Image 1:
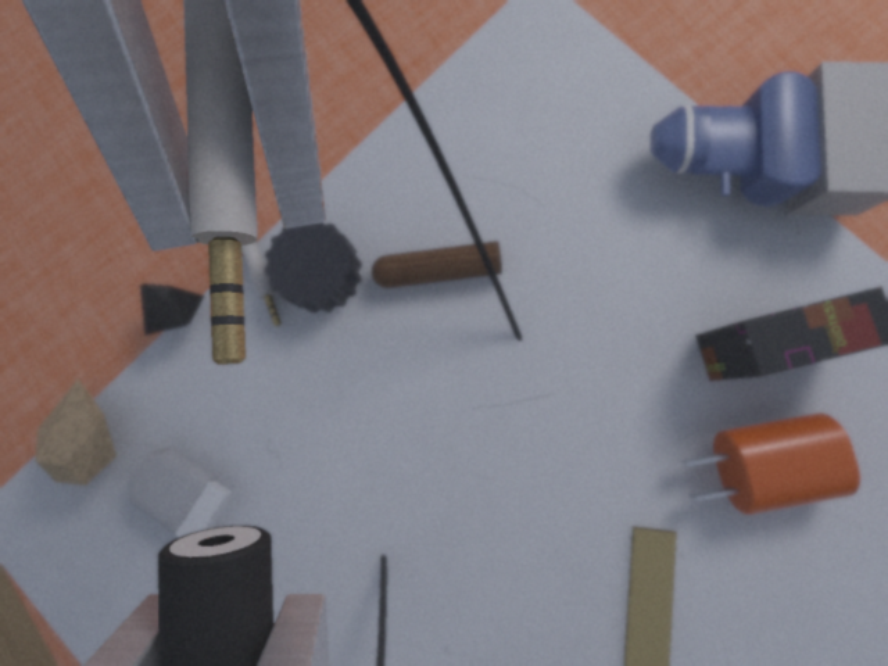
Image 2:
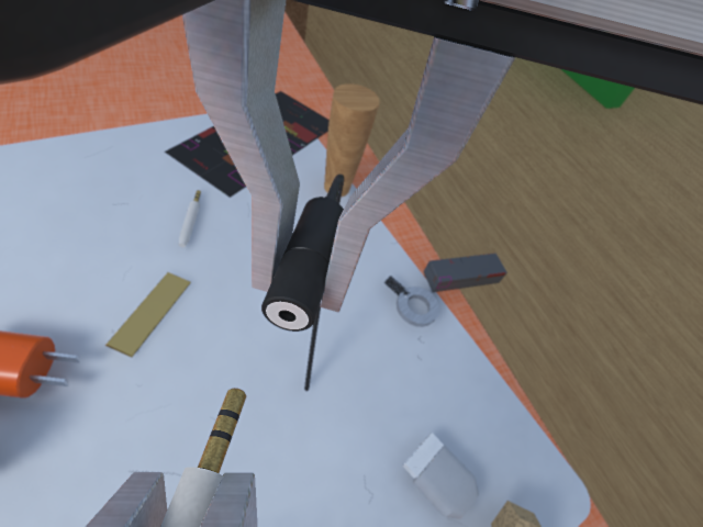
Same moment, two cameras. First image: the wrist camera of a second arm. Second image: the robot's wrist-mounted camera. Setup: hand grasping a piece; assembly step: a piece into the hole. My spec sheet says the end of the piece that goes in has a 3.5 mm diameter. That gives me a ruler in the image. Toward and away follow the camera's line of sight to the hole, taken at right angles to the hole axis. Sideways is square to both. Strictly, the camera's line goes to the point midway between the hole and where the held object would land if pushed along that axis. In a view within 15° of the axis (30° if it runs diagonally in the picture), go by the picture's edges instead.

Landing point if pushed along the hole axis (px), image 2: (273, 304)
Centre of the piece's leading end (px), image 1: (229, 364)
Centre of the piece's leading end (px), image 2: (238, 391)
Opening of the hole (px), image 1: (216, 540)
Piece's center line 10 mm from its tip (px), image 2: (216, 448)
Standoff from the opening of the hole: 20 mm
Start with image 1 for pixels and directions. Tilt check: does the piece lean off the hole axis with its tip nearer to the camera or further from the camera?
Nearer
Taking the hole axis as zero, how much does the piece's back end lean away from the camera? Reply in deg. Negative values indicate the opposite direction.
+2
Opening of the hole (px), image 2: (287, 315)
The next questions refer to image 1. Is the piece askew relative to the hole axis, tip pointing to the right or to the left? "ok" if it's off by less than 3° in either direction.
ok
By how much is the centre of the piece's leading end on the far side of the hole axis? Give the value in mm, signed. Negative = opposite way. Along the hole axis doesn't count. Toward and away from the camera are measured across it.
-4
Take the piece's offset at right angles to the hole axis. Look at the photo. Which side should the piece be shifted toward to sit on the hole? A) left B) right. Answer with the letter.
A
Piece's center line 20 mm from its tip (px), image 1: (223, 186)
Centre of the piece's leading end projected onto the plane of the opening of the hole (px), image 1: (233, 548)
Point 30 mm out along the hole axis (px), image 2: (234, 458)
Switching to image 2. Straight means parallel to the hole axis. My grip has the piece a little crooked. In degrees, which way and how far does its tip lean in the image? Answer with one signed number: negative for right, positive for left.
2°
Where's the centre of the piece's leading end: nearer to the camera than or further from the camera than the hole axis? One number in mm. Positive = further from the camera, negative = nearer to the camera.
-2
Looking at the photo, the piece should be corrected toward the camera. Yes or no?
No
